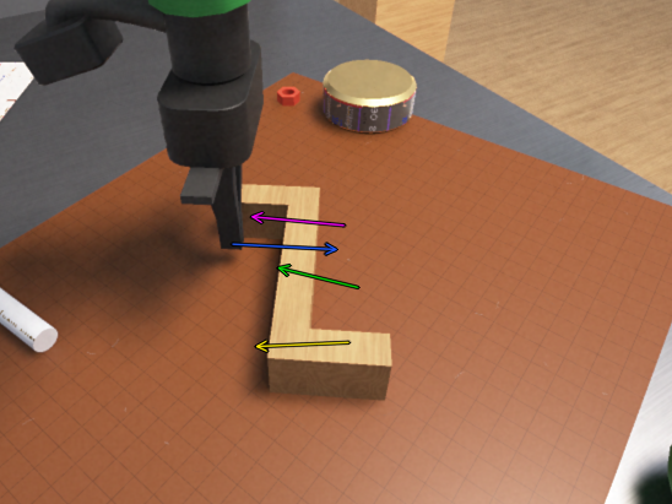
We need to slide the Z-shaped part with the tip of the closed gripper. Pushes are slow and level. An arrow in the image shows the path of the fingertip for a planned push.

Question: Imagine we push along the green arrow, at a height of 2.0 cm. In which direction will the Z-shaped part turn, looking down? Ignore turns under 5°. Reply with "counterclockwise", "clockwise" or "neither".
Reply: neither

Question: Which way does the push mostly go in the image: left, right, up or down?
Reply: left
